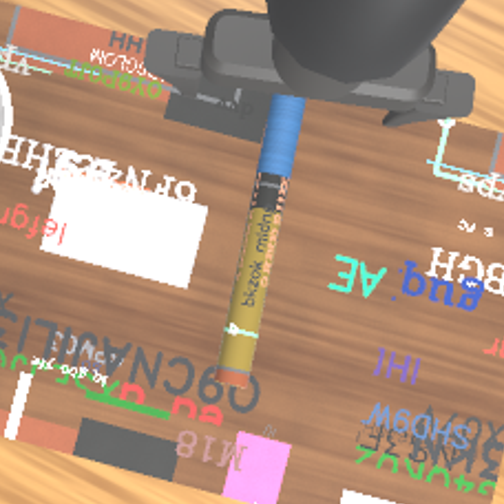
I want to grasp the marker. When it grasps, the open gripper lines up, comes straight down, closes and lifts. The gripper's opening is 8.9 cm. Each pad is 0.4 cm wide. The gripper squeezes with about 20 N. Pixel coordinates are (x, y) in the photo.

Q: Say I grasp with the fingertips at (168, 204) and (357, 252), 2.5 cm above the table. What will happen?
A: The fingers miss it, and close on air.
